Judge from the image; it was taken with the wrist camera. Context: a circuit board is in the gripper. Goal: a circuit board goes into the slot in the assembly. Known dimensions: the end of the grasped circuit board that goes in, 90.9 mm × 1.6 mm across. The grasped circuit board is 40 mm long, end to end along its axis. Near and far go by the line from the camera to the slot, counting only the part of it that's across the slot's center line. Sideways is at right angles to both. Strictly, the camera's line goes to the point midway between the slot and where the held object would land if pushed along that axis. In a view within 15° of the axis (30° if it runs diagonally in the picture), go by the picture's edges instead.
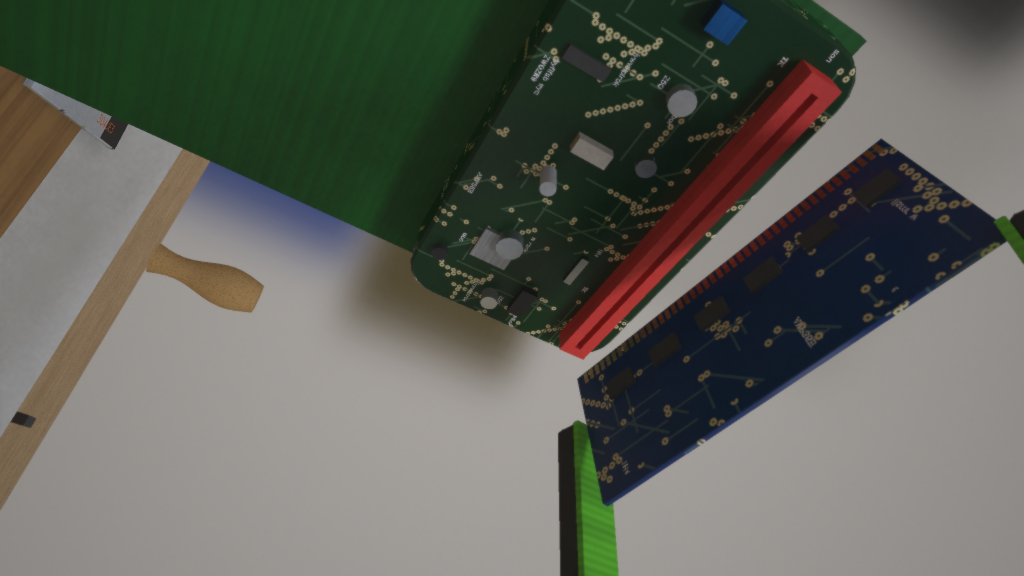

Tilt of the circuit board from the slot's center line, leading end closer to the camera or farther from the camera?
Farther

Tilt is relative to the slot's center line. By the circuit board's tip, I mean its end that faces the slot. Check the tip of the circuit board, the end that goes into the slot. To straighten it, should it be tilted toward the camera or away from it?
Toward the camera

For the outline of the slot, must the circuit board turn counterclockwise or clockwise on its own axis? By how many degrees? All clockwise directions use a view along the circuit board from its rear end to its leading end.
13.7° counterclockwise

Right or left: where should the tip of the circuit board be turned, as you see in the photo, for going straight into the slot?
right

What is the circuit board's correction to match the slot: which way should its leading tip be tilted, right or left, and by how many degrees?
Right, 8.6 degrees

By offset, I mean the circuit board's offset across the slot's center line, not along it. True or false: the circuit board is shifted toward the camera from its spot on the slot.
False

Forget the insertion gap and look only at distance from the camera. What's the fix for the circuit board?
Move it toward the camera.

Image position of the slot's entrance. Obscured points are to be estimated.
[675, 243]

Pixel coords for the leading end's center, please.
[713, 273]

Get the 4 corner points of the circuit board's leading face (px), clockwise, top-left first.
[583, 373], [871, 145], [874, 150], [587, 376]

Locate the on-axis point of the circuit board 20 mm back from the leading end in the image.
[743, 325]

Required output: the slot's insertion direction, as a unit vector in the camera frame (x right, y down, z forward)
[0.06, -0.65, 0.76]

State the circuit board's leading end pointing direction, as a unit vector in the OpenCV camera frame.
[-0.07, -0.57, 0.82]

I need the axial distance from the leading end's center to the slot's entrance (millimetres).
9

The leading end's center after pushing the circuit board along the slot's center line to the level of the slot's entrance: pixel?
[706, 250]

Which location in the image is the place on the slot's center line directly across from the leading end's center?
[680, 266]
